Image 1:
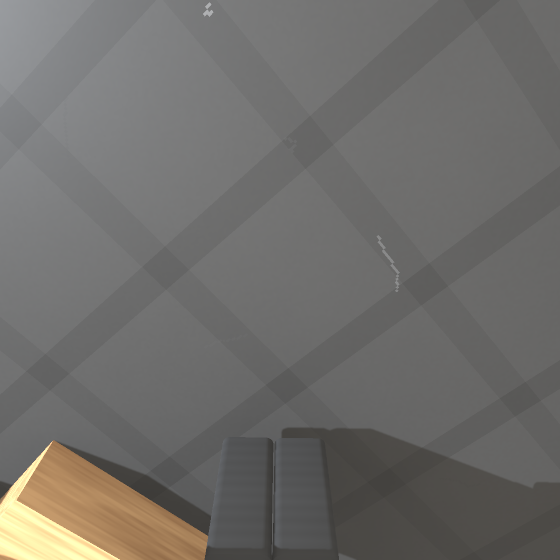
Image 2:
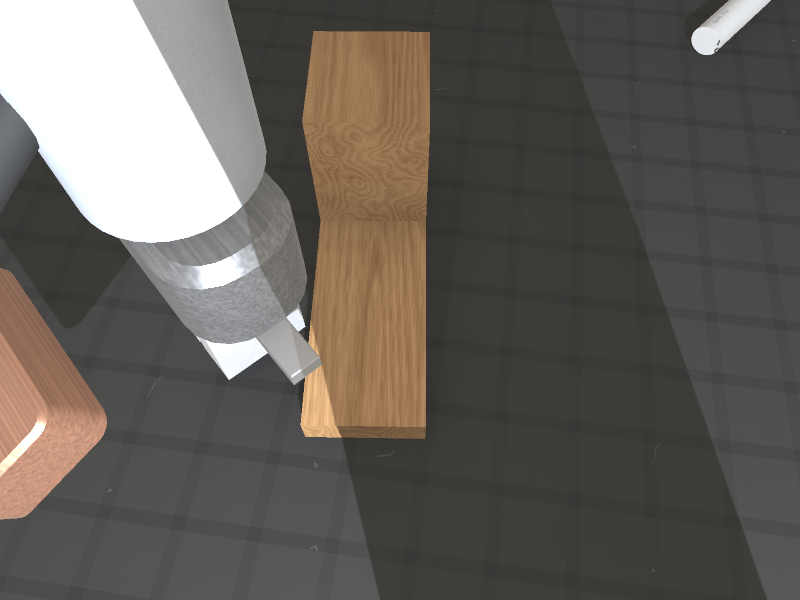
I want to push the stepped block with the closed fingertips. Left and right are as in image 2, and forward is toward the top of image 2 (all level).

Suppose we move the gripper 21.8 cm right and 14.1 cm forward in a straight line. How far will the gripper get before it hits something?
About 1.0 cm
